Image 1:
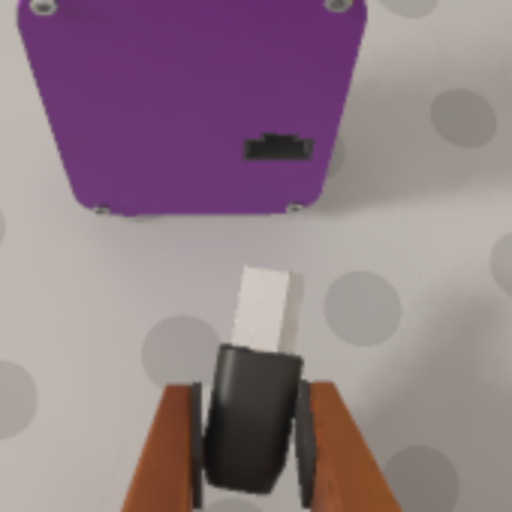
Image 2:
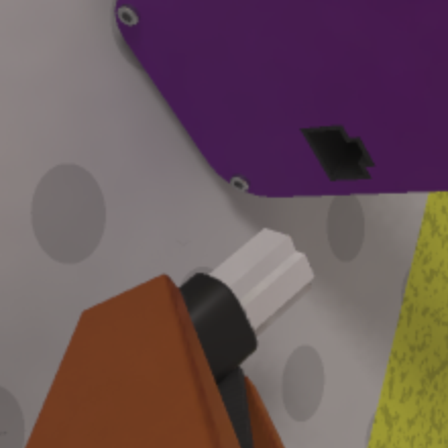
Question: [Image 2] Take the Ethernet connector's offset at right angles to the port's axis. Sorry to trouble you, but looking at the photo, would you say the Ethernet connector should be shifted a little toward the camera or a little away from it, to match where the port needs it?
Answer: away
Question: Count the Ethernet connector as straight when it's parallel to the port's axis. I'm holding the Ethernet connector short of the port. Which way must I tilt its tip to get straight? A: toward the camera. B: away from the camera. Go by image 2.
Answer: B
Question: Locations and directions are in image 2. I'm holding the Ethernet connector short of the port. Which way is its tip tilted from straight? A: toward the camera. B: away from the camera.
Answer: A
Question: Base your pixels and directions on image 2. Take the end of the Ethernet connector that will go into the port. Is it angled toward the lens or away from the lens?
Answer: Toward the lens
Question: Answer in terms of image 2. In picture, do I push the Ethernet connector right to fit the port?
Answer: No
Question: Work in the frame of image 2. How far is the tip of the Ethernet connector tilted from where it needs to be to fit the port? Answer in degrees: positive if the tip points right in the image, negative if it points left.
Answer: +20°
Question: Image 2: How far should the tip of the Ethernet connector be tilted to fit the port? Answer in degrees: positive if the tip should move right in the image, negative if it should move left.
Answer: -20°
